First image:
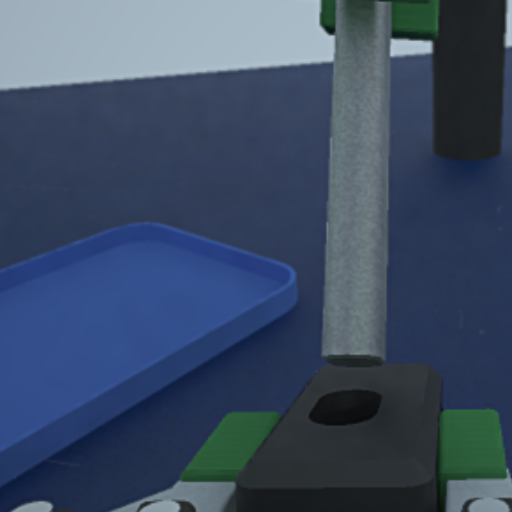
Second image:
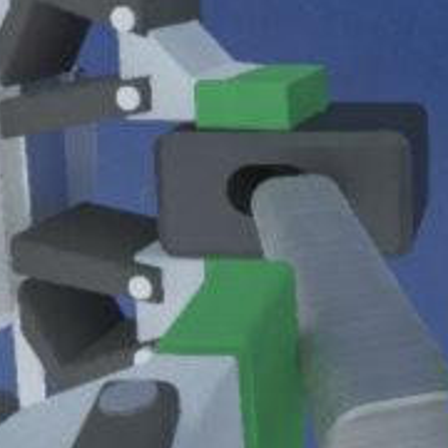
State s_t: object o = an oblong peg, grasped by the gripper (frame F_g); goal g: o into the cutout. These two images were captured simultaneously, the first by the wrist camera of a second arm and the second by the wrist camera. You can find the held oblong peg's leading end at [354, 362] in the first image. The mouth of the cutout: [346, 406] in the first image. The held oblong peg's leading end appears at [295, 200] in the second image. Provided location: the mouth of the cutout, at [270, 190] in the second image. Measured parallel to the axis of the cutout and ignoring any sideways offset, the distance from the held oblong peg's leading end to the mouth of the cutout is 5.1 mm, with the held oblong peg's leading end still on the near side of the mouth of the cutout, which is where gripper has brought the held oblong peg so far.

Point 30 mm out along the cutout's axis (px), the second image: [218, 242]
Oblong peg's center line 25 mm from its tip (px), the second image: [315, 243]
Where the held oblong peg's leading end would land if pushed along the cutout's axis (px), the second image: [302, 192]
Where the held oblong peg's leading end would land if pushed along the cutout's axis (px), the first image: [355, 393]
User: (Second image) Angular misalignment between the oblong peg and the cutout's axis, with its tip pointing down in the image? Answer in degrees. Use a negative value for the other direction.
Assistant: 0
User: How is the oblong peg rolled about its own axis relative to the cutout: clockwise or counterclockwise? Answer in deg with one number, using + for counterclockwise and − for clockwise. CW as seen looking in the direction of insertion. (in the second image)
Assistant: 0
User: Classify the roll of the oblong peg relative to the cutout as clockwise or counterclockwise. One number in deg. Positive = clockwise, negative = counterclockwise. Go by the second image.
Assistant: 0
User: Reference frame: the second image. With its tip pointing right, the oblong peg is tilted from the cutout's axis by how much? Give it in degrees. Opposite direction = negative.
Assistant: -21
